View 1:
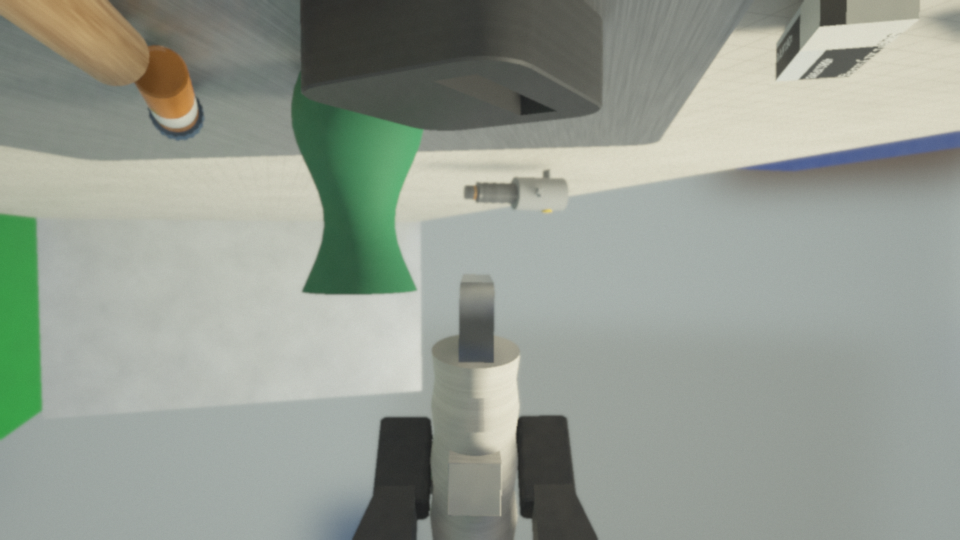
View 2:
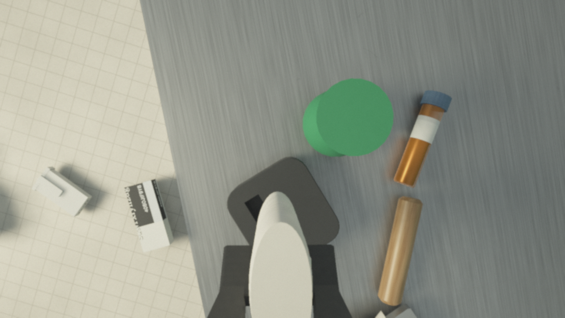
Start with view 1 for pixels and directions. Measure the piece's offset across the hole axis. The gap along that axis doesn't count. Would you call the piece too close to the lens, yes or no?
No

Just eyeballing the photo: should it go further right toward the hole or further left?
It should go further right.
